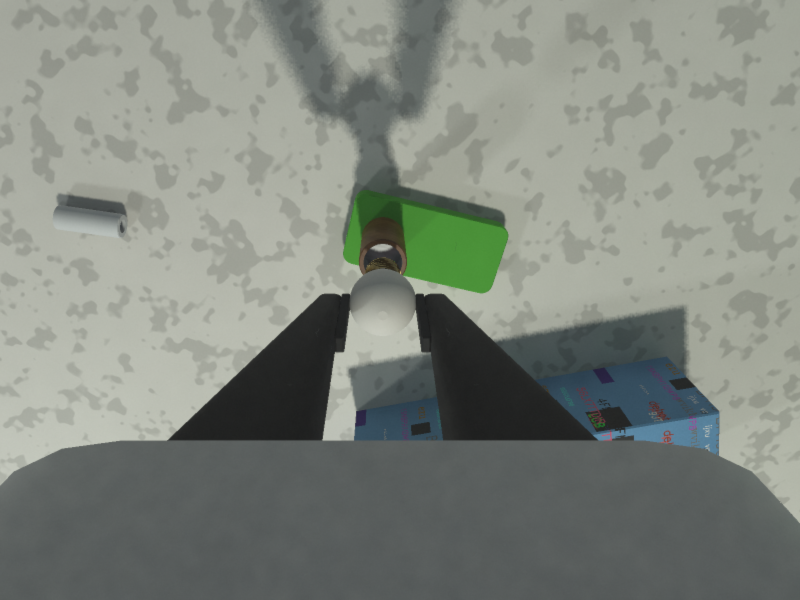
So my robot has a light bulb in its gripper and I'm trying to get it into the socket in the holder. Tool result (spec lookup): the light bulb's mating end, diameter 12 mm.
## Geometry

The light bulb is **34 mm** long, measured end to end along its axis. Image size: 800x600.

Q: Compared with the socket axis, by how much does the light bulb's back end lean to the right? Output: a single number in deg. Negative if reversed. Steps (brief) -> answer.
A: Leading end at (382, 273)
30 mm back along its center line: (382, 309)
If it were straight, that would be at (382, 309)
The difference has a component of 0.0 px to the left
At about 3.56 px/mm, that's 0.0 / 3.56 = 0.0 mm
Its back end leans asin(0.0 / 30) = 0° that way
Answer: 0
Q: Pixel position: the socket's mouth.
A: (382, 262)
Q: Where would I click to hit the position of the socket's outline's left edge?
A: (363, 262)
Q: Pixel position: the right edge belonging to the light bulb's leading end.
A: (400, 273)
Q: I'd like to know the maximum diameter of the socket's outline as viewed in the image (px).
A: 39
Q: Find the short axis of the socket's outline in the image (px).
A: 37
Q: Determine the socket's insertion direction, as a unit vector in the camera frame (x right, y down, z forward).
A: [0.00, -0.37, 0.93]
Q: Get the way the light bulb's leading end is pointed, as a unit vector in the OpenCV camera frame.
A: [0.00, -0.37, 0.93]
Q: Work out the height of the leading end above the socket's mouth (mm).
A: 11.6
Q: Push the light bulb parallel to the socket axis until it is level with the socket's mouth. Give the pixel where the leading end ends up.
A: (382, 262)
